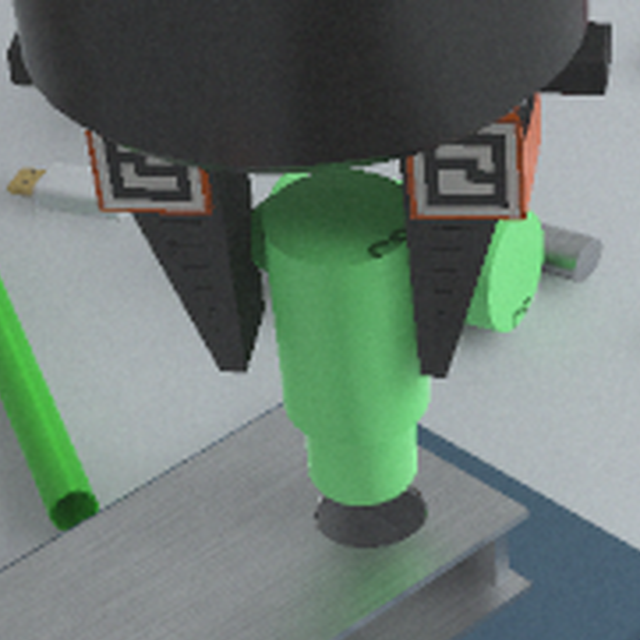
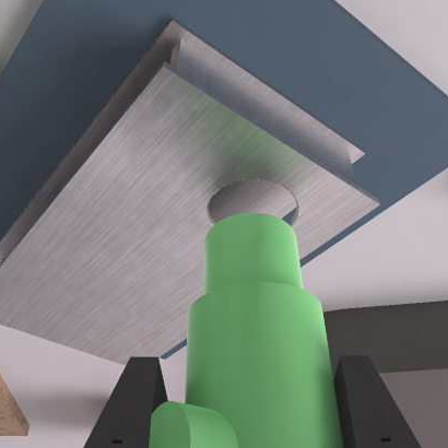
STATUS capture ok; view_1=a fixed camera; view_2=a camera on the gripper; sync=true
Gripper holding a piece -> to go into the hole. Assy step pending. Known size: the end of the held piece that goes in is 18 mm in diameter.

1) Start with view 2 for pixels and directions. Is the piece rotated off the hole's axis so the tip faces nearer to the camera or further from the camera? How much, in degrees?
5.6° nearer
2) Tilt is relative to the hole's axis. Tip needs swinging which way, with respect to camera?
Away from the camera.
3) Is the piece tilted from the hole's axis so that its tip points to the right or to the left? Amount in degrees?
1.5° left
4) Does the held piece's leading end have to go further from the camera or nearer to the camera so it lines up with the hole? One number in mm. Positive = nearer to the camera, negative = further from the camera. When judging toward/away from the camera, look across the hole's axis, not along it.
-1
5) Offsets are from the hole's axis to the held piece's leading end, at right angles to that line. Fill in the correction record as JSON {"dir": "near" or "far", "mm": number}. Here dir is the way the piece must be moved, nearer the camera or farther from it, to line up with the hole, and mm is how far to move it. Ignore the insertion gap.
{"dir": "far", "mm": 1}
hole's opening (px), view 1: (370, 511)
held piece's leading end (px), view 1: (363, 470)
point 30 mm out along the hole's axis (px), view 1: (355, 362)
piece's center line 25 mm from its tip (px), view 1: (352, 352)
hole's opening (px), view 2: (252, 212)
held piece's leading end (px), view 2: (250, 238)
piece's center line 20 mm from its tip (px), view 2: (256, 337)
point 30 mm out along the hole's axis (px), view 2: (257, 347)
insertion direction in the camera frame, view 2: [-0.01, -0.67, 0.74]
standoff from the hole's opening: 8 mm
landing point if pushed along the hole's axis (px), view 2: (249, 208)
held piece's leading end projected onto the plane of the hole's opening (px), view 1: (367, 507)
